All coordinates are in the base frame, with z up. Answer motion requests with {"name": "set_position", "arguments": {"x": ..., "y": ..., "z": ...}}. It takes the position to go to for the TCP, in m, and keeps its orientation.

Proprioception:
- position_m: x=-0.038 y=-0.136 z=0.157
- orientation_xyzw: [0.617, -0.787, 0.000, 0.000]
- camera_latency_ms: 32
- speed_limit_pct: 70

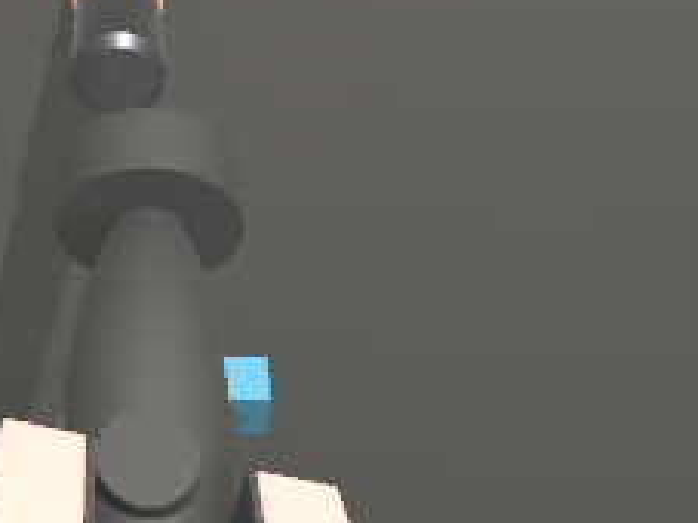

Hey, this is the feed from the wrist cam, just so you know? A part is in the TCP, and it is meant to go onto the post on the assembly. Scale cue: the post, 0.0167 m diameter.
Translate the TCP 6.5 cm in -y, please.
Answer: {"name": "set_position", "arguments": {"x": -0.038, "y": -0.201, "z": 0.157}}
